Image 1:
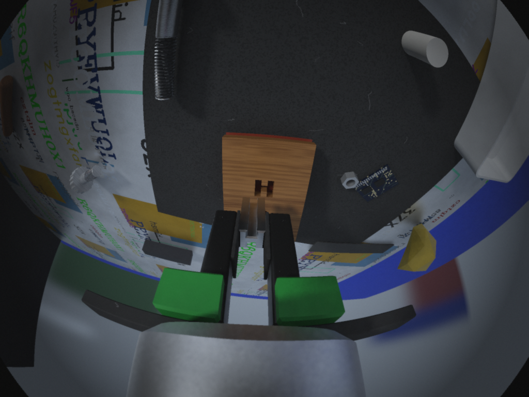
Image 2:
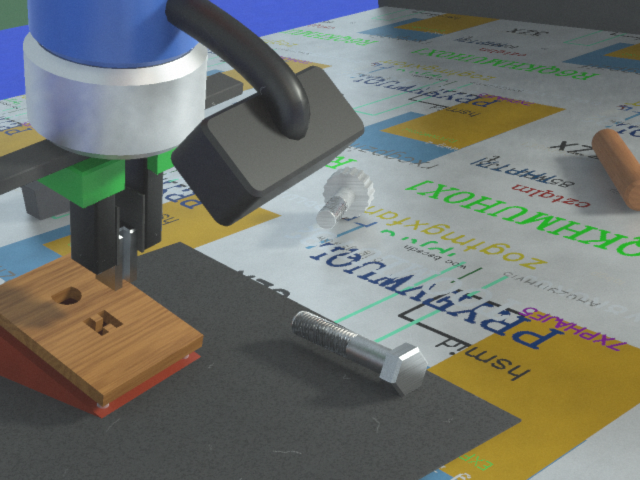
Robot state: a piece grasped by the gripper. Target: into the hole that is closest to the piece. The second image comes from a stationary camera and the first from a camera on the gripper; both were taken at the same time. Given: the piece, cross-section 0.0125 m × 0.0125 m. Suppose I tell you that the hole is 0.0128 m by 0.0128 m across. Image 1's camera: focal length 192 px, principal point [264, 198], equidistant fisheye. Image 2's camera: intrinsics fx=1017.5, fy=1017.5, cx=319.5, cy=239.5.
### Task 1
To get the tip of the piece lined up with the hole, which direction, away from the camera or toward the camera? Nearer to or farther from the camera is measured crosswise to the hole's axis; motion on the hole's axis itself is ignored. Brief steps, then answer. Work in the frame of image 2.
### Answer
Image 2: tip at [116, 280], hole at [103, 322]
Image 1: tip at [253, 205], hole at [264, 188]
Let g be the gap along the axis, d the offset away from image 2's camera, and s the offset to the right in image 2
s ≈ 4.2 mm
In image 2 it looks 18.6 mm out along the axis: 0.76 g + 0.65 d = 18.6
In image 1 it looks -6.0 mm across the axis (right is positive): -0.73 d - 0.68 s = -6.0
Solving: g = 20.8 mm, d = 4.3 mm
Final answer: toward
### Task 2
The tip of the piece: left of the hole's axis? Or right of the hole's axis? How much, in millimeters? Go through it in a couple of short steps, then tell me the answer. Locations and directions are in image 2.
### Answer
Tip at [116, 280], hole at [103, 322]
Gap along the axis ≈ 20.8 mm
Pushed straight in, it lands at [113, 317]
Its miss has a component of 9.6 px right
Scale that way ≈ 2.3 px/mm
Offset = 9.6 / 2.3 = 4.2 mm
Final answer: 4.2 mm right
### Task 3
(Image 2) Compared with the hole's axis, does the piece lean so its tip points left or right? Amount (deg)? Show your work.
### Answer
Tip at [116, 280]
10 mm back along its center line: [116, 261]
If it were straight, that would be at [117, 262]
The difference has a component of 1.6 px left
At about 2.38 px/mm, that's 1.6 / 2.38 = 0.7 mm
Its back end leans asin(0.7 / 10) = 4° that way, so its tip points right
Final answer: 4° right
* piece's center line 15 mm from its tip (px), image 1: [252, 222]
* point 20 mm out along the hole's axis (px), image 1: [263, 205]
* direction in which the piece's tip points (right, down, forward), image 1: [-0.01, -0.58, 0.81]
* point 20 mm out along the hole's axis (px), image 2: [105, 287]
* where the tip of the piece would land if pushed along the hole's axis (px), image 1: [255, 188]
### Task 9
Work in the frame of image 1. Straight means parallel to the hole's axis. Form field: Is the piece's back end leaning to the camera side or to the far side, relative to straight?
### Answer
The back end leans 4° to the far side.
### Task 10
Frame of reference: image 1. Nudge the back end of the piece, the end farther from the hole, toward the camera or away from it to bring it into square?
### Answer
Toward the camera
